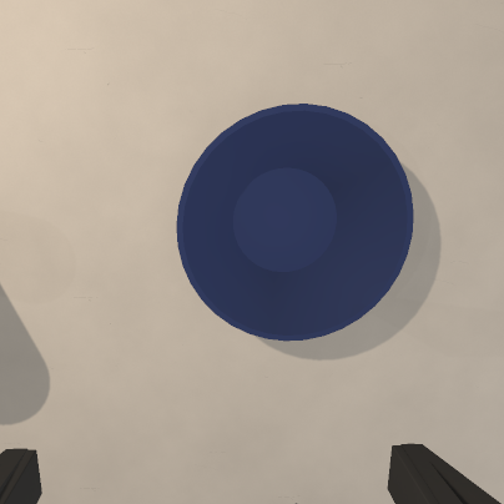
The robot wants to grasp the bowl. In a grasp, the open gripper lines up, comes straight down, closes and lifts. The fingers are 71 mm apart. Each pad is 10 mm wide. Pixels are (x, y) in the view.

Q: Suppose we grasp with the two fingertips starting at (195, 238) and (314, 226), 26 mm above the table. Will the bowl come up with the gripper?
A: No
